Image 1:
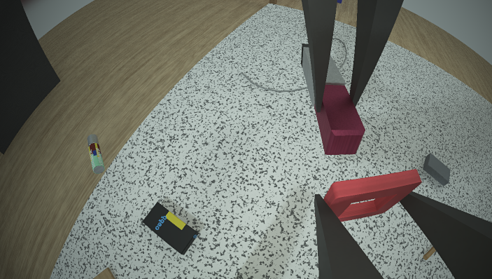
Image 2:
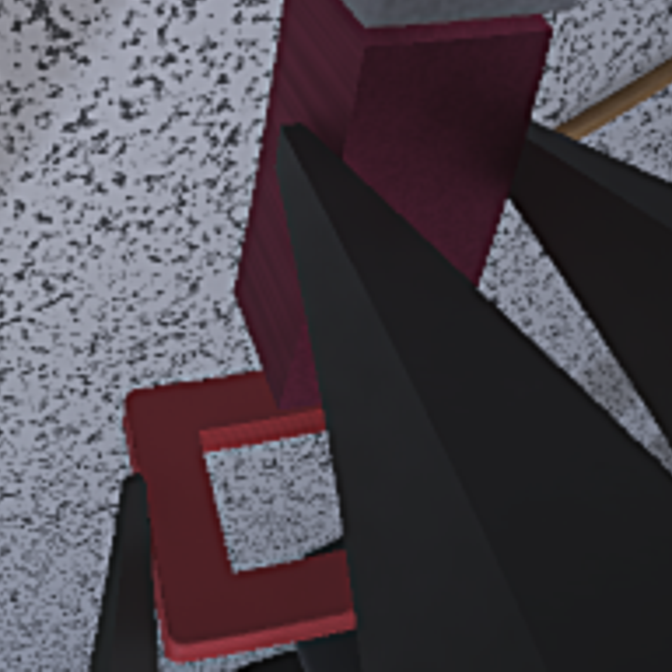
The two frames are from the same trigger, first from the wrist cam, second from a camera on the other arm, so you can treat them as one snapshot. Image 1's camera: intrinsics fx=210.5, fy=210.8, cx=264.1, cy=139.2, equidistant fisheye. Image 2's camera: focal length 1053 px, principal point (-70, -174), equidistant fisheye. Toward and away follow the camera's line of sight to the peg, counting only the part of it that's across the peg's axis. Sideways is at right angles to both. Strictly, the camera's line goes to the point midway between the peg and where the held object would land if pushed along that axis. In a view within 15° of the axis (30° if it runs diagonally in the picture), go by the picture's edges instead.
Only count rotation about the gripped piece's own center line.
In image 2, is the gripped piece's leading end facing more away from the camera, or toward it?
Toward
